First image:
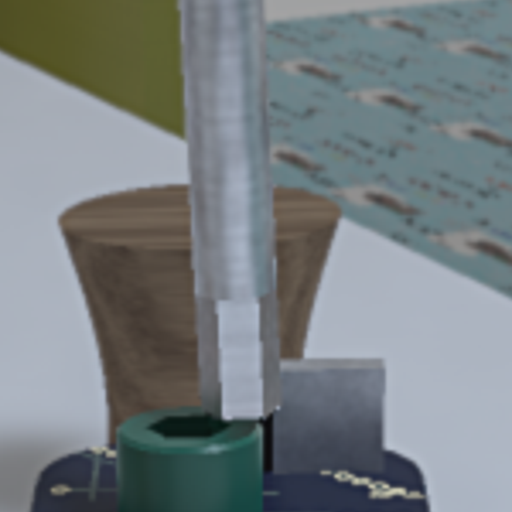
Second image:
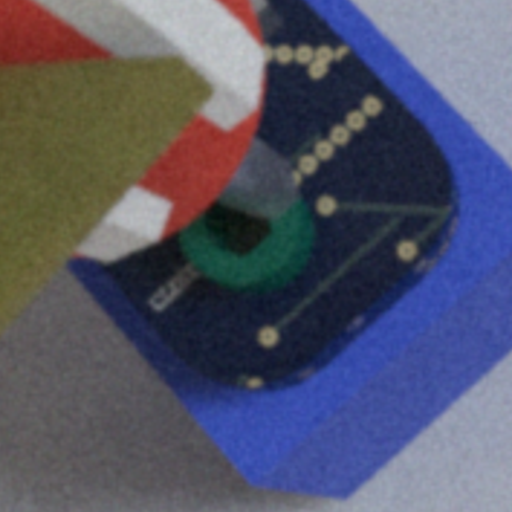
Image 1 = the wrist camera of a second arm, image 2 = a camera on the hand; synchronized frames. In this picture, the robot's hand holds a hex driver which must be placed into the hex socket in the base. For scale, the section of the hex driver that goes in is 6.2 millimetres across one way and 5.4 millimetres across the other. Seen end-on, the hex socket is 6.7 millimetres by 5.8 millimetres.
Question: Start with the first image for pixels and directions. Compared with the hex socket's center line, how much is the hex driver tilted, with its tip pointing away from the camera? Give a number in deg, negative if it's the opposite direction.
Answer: +1
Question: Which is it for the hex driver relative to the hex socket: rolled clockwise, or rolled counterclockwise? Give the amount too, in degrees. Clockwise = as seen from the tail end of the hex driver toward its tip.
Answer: Counterclockwise, 3°
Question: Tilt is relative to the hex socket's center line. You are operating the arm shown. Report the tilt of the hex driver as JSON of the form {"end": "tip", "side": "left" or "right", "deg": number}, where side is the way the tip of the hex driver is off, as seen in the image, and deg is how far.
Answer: {"end": "tip", "side": "right", "deg": 2}
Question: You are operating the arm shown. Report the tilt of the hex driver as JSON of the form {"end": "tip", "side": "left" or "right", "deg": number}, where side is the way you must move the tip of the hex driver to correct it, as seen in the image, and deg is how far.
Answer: {"end": "tip", "side": "left", "deg": 2}
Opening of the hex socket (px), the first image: (188, 426)
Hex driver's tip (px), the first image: (241, 411)
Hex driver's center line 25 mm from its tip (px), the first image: (226, 97)
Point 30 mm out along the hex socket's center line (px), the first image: (181, 46)
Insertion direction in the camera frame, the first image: [0.07, 0.94, 0.32]
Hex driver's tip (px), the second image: (267, 188)
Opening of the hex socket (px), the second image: (237, 221)
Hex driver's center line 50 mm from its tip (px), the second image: (135, 107)
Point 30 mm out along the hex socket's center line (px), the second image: (167, 170)
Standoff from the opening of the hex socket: 1.1 mm
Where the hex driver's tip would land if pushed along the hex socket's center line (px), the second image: (269, 190)
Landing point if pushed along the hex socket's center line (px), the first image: (241, 425)
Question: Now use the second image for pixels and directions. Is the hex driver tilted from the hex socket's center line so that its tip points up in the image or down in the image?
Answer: Up
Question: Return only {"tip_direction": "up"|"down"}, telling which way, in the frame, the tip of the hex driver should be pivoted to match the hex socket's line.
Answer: {"tip_direction": "down"}
